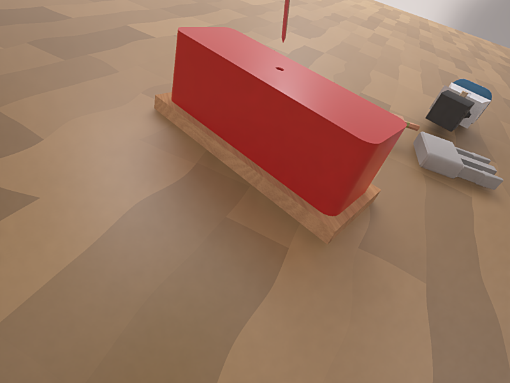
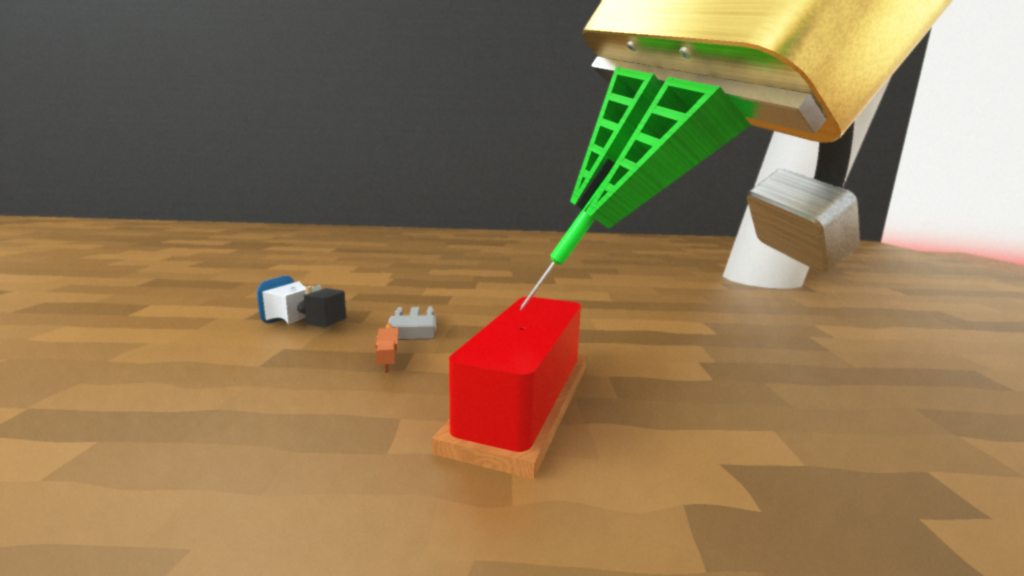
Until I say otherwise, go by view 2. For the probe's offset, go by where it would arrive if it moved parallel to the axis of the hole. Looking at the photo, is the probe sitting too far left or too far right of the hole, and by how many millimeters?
Too far left, 1.4 mm
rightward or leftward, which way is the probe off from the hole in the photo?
leftward
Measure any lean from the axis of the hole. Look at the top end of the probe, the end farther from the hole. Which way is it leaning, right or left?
Right
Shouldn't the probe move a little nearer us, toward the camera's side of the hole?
No
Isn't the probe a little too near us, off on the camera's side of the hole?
Yes
